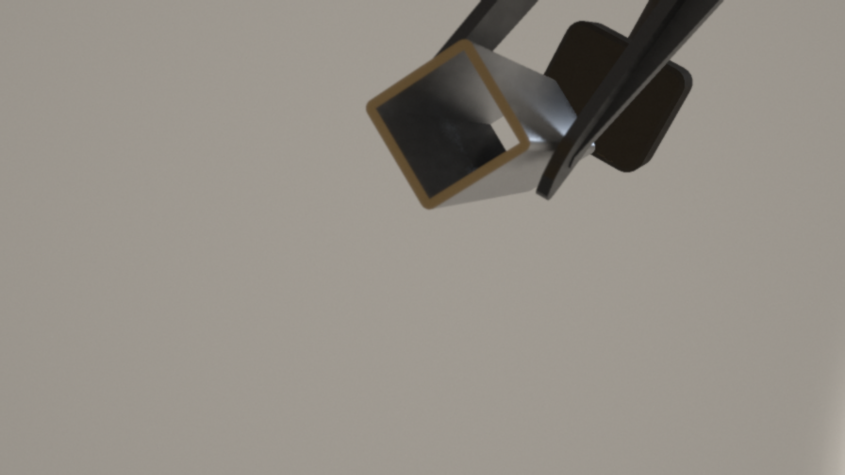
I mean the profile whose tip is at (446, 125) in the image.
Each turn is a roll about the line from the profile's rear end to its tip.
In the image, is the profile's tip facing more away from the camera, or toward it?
Toward
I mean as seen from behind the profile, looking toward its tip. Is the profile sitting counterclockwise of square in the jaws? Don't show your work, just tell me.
Yes
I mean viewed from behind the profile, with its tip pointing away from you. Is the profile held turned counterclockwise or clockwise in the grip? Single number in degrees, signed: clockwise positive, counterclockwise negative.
-30
